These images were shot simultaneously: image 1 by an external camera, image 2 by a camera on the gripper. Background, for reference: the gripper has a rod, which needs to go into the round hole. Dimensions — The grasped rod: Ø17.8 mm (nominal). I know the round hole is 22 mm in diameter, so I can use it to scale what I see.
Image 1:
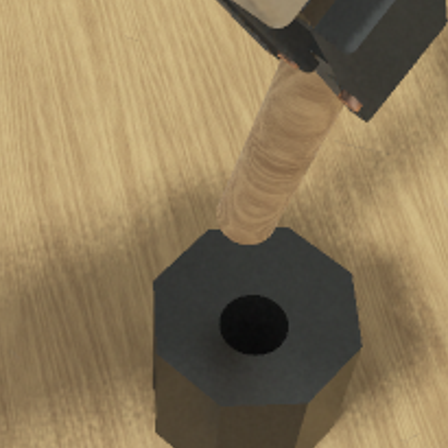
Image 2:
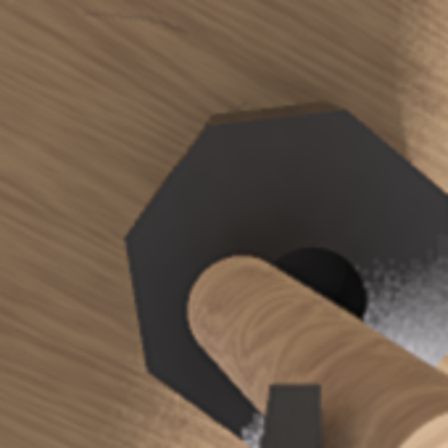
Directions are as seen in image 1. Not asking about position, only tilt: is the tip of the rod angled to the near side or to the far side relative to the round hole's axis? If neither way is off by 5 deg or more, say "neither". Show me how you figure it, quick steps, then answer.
Tip at (246, 216)
50 mm back along its center line: (288, 130)
If it were straight, that would be at (261, 105)
The difference has a component of 19.7 px to the near side
At about 3.15 px/mm, that's 19.7 / 3.15 = 6.3 mm
Its rear end leans asin(6.3 / 50) = 7° that way, so its tip points to the far side
Answer: Far side
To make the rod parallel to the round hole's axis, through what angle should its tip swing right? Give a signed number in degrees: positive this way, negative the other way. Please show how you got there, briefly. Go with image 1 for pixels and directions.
Tip at (246, 216)
50 mm back along its center line: (288, 130)
If it were straight, that would be at (261, 105)
The difference has a component of 31.1 px right
At about 4.0 px/mm, that's 31.1 / 4.0 = 7.8 mm
Its rear end leans asin(7.8 / 50) = 9° that way, so its tip points left
Answer: 9
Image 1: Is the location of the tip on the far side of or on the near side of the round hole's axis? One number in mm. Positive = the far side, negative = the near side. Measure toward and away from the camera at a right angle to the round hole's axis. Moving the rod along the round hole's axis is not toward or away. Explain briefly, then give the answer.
Tip at (246, 216), round hole at (253, 324)
Gap along the axis ≈ 39.3 mm
Pushed straight in, it lands at (237, 285)
Its miss has a component of 36.4 px to the far side
Scale that way ≈ 2.71 px/mm
Offset = 36.4 / 2.71 = 13.4 mm
Answer: 13.4
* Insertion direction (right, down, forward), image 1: [0.03, 0.45, 0.89]
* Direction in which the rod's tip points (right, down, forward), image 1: [-0.10, 0.31, 0.95]
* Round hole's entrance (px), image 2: (312, 302)
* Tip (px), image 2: (241, 310)
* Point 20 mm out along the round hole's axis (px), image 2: (318, 321)
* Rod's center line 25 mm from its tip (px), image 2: (275, 338)
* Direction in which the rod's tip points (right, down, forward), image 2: [-0.29, -0.29, 0.91]
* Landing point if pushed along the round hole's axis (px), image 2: (240, 274)
